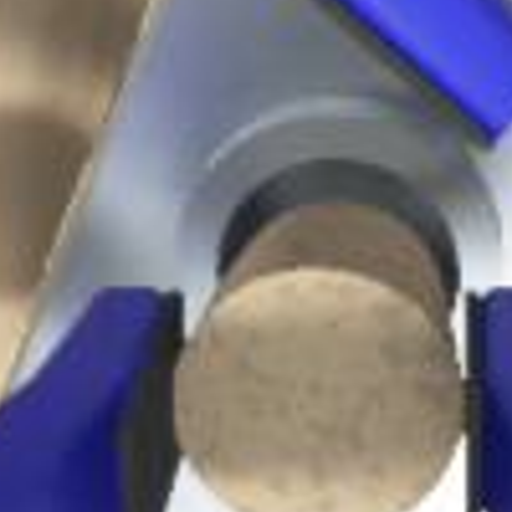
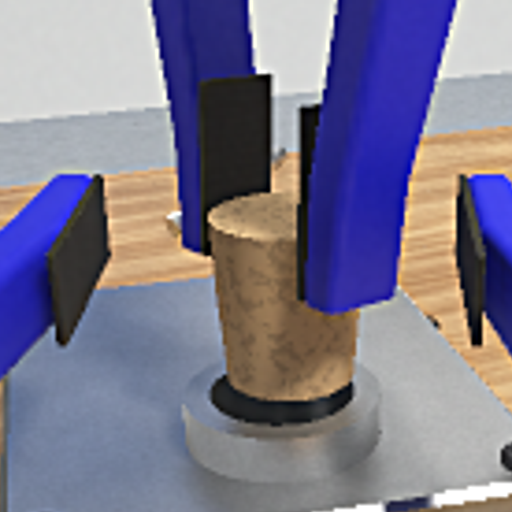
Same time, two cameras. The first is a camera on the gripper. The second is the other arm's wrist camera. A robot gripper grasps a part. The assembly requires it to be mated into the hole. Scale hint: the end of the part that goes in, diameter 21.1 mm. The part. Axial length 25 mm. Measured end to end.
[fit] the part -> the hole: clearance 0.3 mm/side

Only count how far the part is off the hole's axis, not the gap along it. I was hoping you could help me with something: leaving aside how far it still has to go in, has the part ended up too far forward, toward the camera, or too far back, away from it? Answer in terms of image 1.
back

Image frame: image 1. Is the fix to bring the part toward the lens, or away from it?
Toward the lens, 2 mm.
